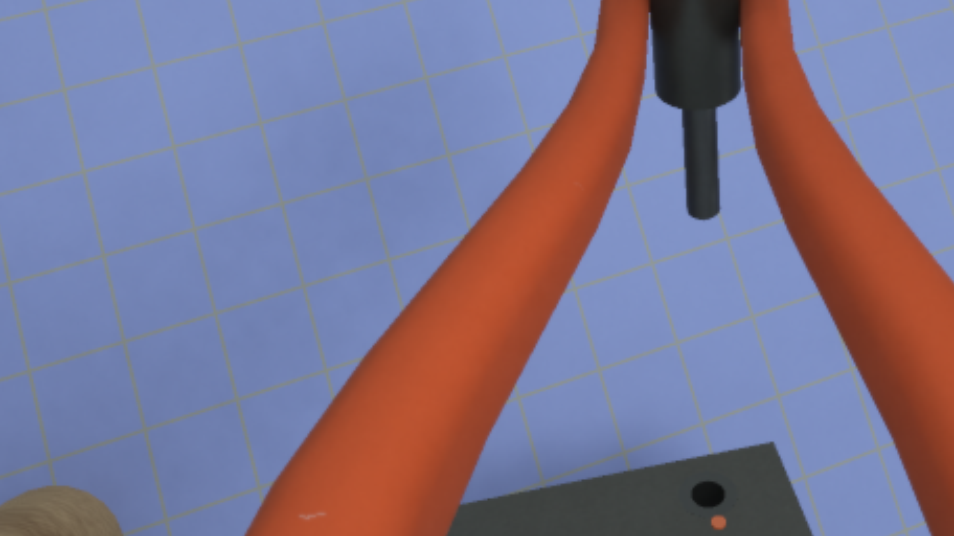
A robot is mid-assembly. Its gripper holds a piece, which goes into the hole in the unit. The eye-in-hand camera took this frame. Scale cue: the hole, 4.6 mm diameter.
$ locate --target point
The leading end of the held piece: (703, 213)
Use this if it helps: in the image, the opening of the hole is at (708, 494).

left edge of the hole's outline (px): (691, 494)
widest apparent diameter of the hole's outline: 34 px
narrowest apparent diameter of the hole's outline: 27 px
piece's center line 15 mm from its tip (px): (699, 108)
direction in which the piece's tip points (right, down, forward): [0.03, 0.87, 0.49]
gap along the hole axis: 46.7 mm
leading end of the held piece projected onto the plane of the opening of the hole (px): (699, 494)
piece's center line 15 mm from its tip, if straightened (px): (705, 106)
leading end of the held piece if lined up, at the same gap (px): (713, 212)
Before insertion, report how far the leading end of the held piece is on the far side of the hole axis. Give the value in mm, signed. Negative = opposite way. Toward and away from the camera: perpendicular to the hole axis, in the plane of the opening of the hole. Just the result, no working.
0.0
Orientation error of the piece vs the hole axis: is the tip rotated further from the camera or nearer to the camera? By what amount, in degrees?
further, 2°
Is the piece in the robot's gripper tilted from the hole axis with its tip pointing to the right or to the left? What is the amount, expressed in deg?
right, 3°
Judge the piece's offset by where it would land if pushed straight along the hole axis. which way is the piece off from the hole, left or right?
left
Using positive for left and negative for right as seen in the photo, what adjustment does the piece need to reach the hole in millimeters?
-1.1 mm
